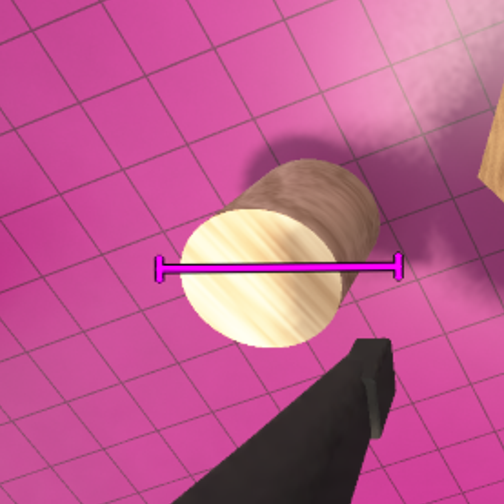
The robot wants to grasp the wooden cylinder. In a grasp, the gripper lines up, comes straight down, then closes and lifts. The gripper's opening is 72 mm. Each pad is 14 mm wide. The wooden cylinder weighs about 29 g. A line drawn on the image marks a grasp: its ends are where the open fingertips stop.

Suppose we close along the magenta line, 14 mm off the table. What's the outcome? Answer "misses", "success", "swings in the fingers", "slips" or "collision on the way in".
success
